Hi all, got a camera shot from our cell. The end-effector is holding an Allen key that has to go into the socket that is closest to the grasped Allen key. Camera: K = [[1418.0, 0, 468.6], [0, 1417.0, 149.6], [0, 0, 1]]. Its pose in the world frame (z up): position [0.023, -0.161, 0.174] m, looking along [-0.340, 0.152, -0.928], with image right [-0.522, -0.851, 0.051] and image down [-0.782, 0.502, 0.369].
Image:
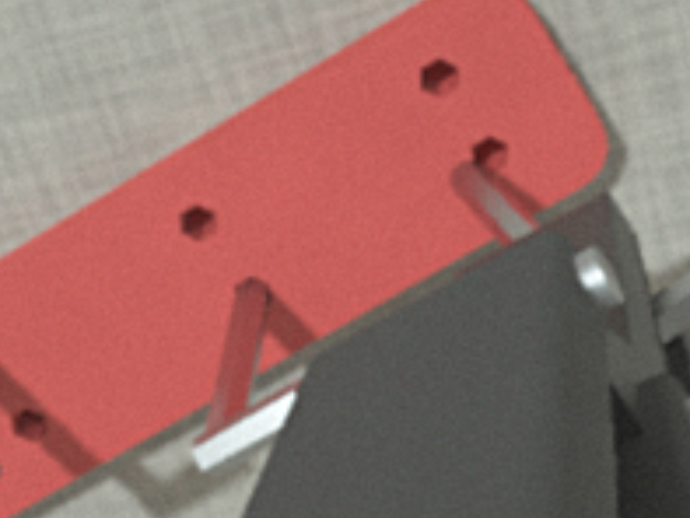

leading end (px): (465,174)
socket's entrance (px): (490,155)
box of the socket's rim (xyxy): [471, 136, 508, 173]
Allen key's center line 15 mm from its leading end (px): (516,230)
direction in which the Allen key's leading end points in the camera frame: [-0.40, -0.42, 0.82]
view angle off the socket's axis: 22.2°
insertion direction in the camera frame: [-0.05, -0.37, 0.93]
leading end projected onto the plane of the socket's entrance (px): (463,160)

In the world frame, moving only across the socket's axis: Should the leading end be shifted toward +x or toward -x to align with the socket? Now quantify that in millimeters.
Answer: -x, 1.2 mm

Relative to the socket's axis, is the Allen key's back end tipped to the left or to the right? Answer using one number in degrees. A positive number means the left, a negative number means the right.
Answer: -19.5

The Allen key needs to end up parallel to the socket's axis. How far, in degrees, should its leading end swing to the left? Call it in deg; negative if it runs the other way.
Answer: -19.5

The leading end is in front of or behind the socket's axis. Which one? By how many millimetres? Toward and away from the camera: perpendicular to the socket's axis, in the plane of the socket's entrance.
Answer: behind, 0.2 mm

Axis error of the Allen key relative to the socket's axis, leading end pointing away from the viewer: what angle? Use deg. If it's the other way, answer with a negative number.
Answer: -8.0

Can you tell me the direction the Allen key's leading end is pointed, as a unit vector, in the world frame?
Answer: [0.25, 0.25, -0.93]

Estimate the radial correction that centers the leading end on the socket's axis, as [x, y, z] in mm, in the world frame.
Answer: [-1.2, -3.3, 0.0]

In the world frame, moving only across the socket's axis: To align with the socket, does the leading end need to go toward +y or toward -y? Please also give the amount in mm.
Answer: -y, 3.3 mm
